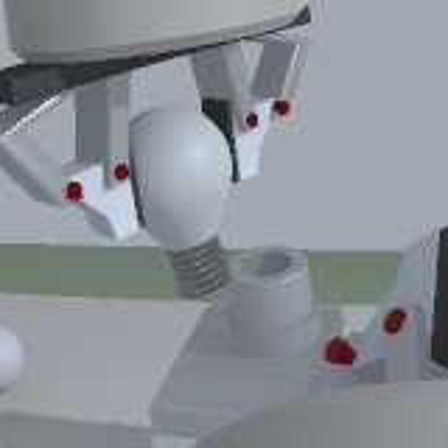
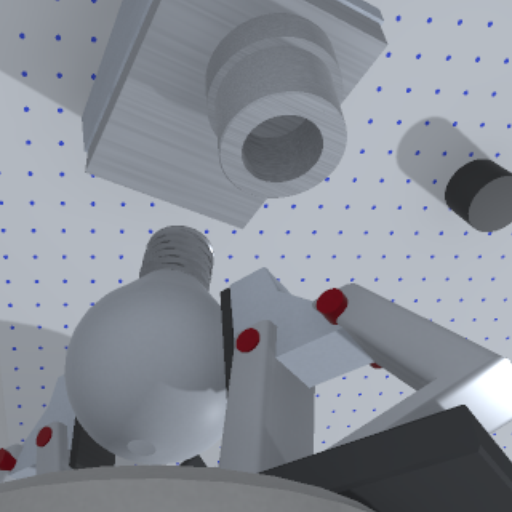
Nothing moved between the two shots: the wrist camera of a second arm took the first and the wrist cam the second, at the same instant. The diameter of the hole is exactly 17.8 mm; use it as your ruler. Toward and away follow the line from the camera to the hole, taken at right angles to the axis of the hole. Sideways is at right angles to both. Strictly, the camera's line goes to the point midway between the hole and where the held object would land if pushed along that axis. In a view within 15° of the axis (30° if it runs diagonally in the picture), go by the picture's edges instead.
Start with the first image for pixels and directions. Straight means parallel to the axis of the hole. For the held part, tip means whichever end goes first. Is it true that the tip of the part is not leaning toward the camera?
No
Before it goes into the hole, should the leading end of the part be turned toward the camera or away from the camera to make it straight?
away
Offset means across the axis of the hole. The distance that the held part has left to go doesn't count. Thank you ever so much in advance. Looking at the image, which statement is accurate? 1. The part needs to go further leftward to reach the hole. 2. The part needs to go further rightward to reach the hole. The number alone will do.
2
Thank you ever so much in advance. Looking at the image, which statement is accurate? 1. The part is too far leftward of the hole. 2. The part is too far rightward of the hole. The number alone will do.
1
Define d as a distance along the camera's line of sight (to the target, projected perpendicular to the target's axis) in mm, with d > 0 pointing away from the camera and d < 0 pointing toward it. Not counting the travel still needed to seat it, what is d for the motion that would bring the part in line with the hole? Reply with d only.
24.9
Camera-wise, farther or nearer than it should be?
Nearer
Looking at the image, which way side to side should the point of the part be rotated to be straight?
Left
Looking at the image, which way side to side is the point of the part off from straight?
Right
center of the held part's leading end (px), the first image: (207, 288)
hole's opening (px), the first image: (267, 263)
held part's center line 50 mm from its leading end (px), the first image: (159, 131)
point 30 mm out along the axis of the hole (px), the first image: (257, 182)
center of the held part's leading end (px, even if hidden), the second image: (180, 251)
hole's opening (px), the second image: (282, 150)
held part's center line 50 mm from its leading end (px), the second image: (147, 417)
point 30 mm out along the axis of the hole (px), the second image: (298, 249)
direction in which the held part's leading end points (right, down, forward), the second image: [0.15, -0.72, 0.68]
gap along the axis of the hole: 8.0 mm
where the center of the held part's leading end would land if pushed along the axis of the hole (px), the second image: (180, 228)
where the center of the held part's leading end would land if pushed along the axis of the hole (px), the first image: (211, 310)
